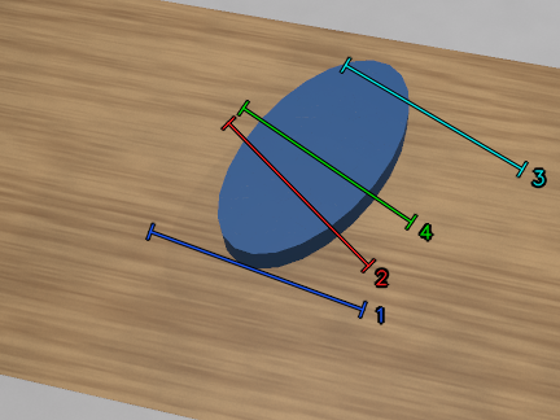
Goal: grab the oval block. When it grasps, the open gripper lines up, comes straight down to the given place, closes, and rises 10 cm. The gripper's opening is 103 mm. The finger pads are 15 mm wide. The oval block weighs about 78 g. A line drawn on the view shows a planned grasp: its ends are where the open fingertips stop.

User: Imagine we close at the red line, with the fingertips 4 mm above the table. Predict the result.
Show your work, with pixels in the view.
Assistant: Open fingertips: (228, 123) and (368, 265)
Way in: clear.
The fingers overlap it by 10 mm from their tips.
Width at the pads: 65 mm
Once gripped, the pads press on it about 10° from head-on.
Weight: about 78 g
Center of mass: (317, 160), 18 mm horizontally from the middle of where it's gripped
The pads can hold that.
Answer: It's held firmly, and lifts cleanly.
